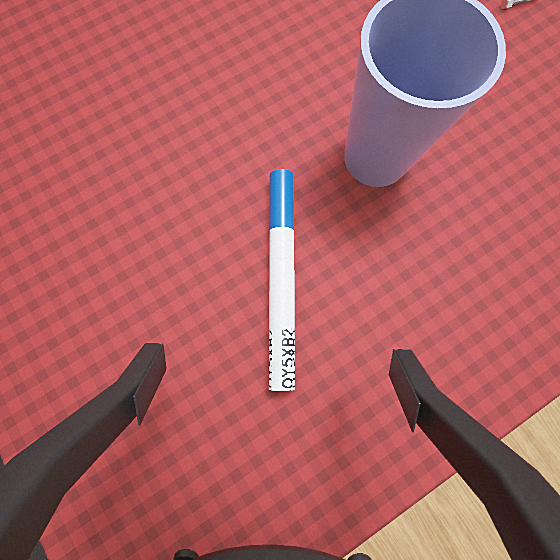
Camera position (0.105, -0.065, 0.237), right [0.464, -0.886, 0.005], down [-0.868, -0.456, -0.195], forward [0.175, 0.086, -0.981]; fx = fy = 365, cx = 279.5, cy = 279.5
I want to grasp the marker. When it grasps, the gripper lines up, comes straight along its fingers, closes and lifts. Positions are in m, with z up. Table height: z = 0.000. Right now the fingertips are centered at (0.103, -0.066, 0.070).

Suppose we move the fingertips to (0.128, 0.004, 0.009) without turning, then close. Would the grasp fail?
Yes.

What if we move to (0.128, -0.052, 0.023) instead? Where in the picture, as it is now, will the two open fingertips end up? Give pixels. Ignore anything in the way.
(191, 305) and (362, 309)

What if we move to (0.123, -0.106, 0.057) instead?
(265, 356) and (474, 361)

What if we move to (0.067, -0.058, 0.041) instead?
(131, 411) and (328, 416)

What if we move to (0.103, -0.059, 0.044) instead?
(168, 349) and (362, 354)

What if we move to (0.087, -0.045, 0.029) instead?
(139, 363) and (321, 367)

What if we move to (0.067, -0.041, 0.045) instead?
(99, 395) and (300, 400)

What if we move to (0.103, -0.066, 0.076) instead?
(161, 356) and (394, 362)

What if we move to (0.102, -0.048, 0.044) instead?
(148, 340) and (342, 345)
